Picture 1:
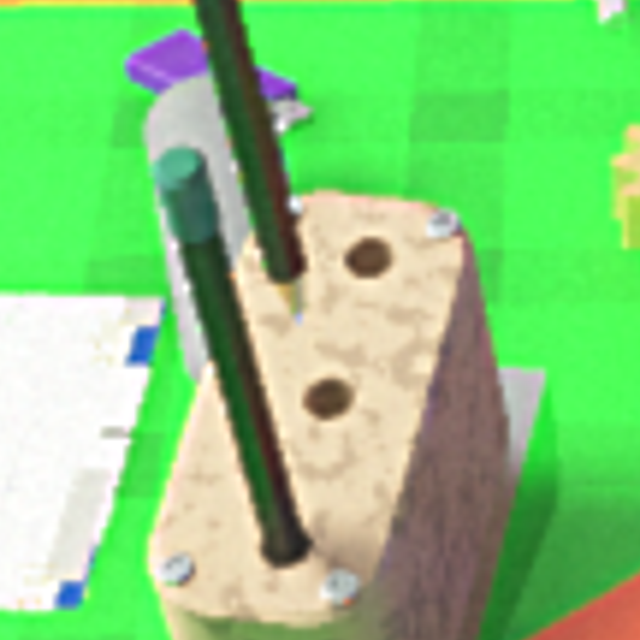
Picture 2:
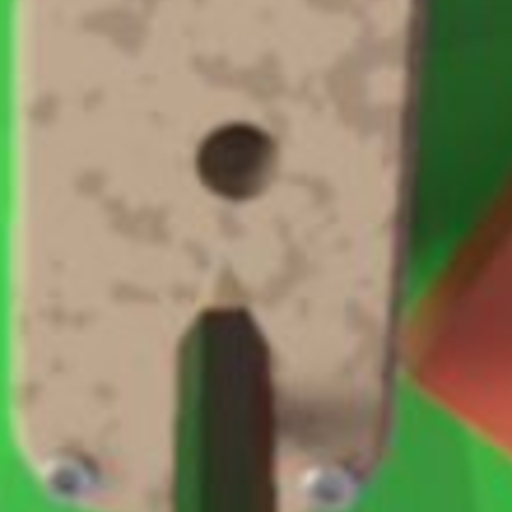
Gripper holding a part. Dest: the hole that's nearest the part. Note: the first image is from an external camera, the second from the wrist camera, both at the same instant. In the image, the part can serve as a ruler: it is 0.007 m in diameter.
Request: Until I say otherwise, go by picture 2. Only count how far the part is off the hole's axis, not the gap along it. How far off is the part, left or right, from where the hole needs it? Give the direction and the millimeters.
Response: 1.4 mm left
